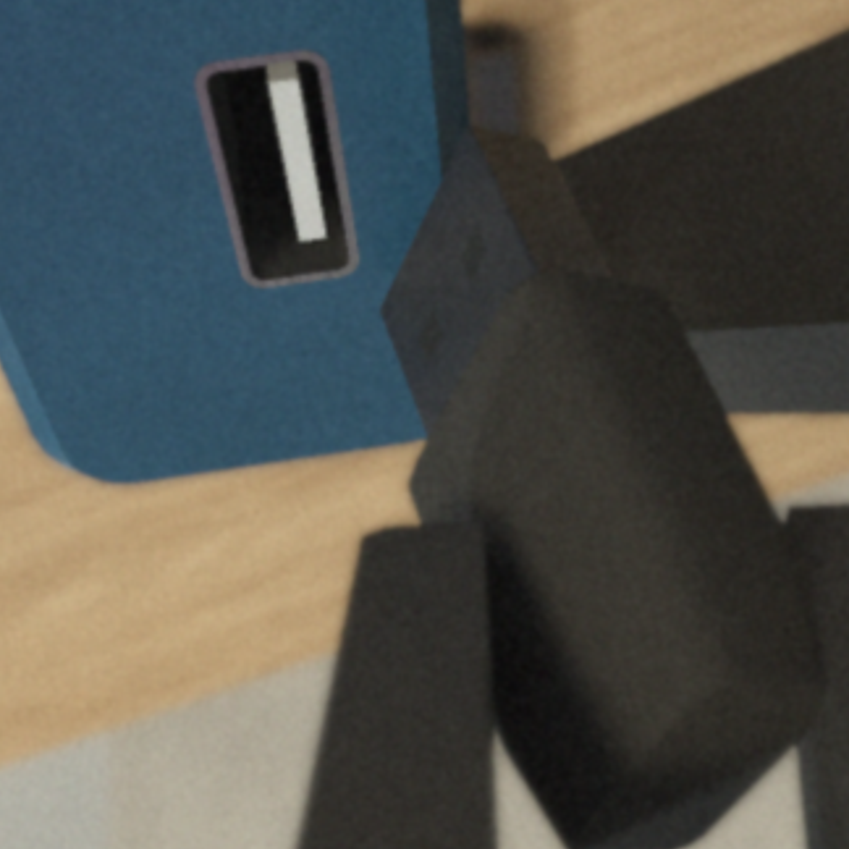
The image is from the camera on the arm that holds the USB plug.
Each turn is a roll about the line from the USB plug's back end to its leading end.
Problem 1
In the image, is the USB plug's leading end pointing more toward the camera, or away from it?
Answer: Away
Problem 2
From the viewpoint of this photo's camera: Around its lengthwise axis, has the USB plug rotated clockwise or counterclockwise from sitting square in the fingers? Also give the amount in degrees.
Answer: 29° clockwise
